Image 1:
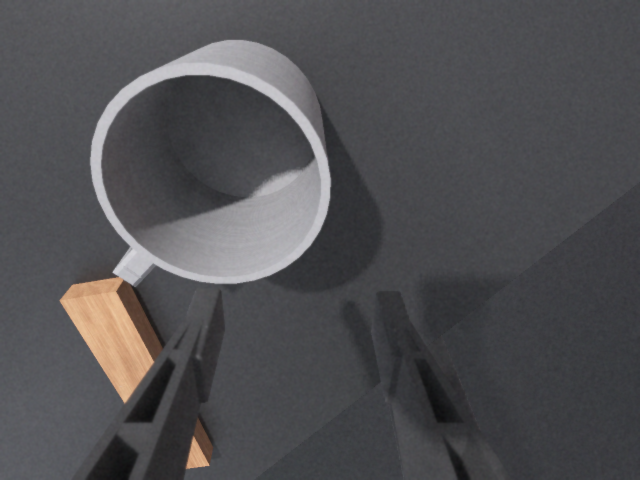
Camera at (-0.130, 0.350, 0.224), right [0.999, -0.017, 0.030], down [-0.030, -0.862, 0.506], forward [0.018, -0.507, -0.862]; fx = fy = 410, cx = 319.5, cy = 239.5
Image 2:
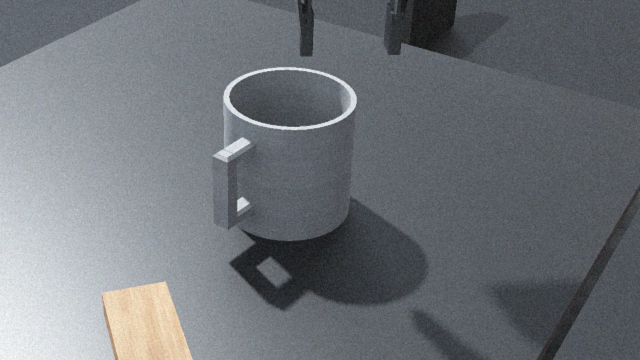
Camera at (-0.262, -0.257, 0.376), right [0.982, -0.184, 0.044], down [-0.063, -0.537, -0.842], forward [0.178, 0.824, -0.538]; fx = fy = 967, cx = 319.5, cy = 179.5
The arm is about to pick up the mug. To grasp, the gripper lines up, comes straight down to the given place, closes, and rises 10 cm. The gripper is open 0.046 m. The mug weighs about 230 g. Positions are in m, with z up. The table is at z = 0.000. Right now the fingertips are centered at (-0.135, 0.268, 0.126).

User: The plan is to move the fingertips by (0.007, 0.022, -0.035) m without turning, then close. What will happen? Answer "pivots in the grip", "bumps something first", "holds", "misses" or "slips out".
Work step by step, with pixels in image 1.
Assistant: Open fingertips: (252, 194) and (381, 197)
Their height above the table: 0.091 m
Way in: clear.
Between the pads: nothing. They close 0.007 m short of it.
Answer: misses
